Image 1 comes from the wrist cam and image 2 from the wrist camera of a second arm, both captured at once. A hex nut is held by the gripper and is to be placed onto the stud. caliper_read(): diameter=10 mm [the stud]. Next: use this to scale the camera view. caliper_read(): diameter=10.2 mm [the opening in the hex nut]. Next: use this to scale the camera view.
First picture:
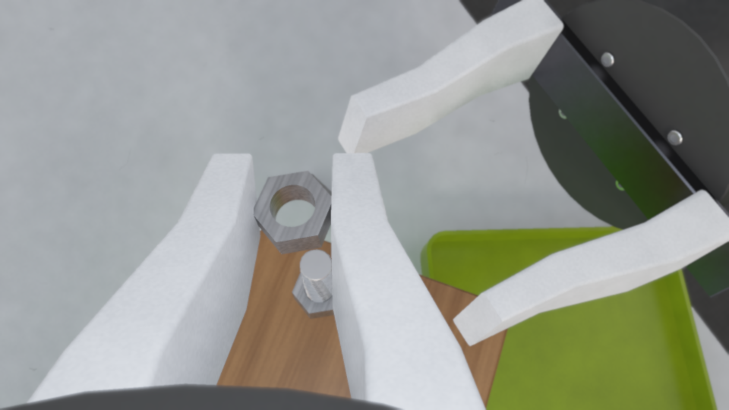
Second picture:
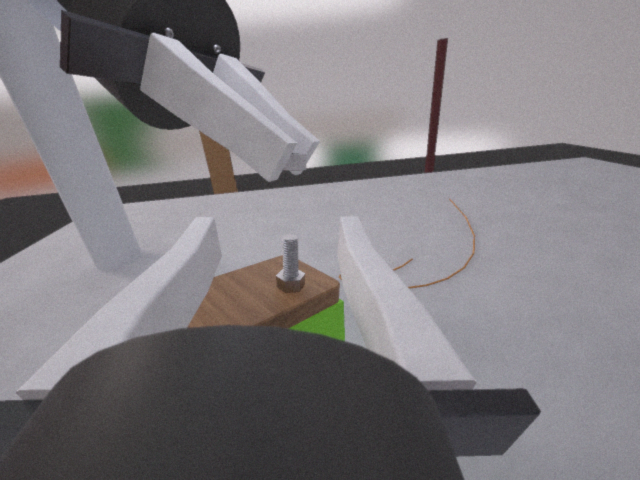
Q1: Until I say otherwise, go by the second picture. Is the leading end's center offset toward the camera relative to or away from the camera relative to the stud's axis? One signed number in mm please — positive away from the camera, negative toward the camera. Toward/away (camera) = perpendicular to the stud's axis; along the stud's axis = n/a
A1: +3
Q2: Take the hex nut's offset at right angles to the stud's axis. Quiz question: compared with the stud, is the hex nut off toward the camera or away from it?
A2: Away from it
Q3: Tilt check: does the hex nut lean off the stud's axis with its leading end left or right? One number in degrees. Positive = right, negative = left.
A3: -2
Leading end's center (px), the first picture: [297, 219]
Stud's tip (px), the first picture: [316, 264]
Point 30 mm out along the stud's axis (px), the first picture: [310, 228]
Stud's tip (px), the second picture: [290, 236]
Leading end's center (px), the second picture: [290, 169]
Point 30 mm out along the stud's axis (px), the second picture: [290, 187]
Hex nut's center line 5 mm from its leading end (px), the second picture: [290, 160]
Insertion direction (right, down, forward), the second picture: [-0.02, 0.93, 0.37]
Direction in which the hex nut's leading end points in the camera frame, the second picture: [-0.04, 0.94, 0.33]
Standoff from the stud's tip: 39 mm
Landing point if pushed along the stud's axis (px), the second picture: [290, 235]
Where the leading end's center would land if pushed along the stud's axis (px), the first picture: [307, 269]
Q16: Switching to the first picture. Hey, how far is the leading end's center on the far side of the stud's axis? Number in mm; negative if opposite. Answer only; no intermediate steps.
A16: -1
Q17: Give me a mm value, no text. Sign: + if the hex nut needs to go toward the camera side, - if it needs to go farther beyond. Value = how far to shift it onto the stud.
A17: -1
